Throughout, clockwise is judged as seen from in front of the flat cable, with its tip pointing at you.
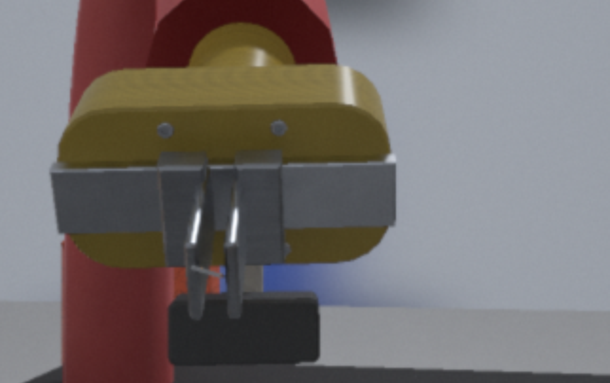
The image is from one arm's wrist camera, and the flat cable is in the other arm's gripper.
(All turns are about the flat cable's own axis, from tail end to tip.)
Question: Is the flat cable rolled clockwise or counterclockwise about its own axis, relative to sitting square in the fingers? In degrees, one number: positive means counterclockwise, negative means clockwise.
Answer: -18

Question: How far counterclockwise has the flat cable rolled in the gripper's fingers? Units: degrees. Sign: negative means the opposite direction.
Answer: -18
